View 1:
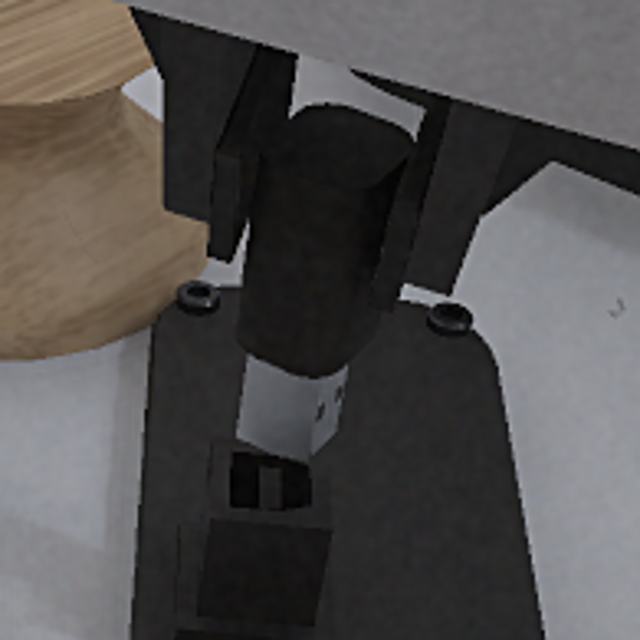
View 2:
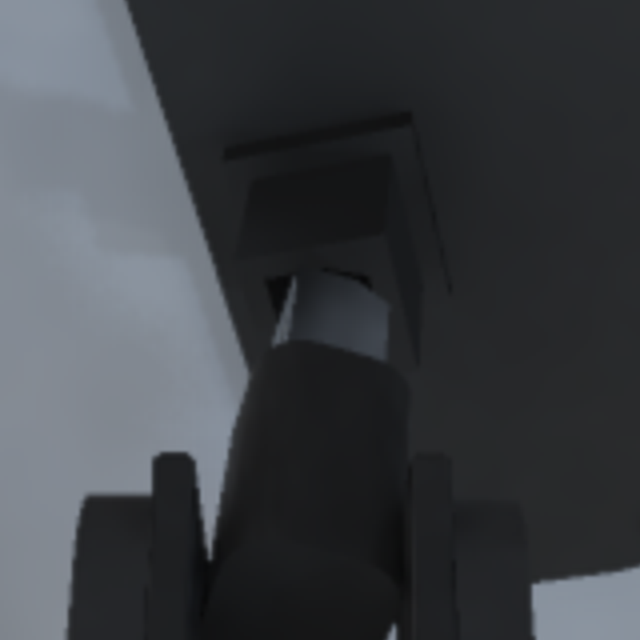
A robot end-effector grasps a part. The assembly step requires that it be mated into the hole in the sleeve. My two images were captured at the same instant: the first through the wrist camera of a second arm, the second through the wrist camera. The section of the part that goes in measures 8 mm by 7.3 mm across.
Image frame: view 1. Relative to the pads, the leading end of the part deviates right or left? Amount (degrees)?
right, 4°
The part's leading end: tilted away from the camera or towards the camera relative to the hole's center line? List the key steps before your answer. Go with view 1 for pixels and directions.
Leading end at (288, 432)
30 mm back along its center line: (333, 168)
If it were straight, that would be at (334, 163)
The difference has a component of 5.6 px towards the camera
At about 5.76 px/mm, that's 5.6 / 5.76 = 1.0 mm
Its back end leans asin(1.0 / 30) = 2° that way, so its leading end points away from the camera
So: away
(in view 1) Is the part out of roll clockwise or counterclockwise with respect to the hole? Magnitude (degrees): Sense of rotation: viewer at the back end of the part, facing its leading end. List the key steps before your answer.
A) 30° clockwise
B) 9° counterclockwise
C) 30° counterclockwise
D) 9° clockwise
Across its leading end, its midline runs from (256, 418) to (321, 448)
Matched to the hole, that would run from (251, 429) to (326, 436)
So it's rolled about 30° clockwise
So: A
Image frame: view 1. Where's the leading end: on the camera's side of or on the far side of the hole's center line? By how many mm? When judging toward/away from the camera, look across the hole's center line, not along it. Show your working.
View 1: leading end at (288, 432), hole at (270, 482)
View 2: leading end at (331, 319), hole at (327, 318)
Let g be the gap along the axis, d the offset away from view 1's camera, and s the offset to the right in view 1
s ≈ 0.9 mm
In view 1 it looks 5.0 mm out along the axis: 0.78 g + 0.63 d = 5.0
In view 2 it looks 0.1 mm out along the axis: 0.54 g - 0.82 d - 0.2 s = 0.1
Solving: g = 4.4 mm, d = 2.5 mm
So: far side, 2.5 mm
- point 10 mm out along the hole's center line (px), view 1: (284, 401)
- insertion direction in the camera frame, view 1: [-0.04, 0.76, 0.64]
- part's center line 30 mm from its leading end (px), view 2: (299, 598)
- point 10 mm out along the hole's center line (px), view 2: (318, 391)
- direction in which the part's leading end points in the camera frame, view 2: [0.05, -0.70, 0.72]
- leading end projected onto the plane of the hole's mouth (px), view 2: (335, 288)
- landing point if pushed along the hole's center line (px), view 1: (282, 467)
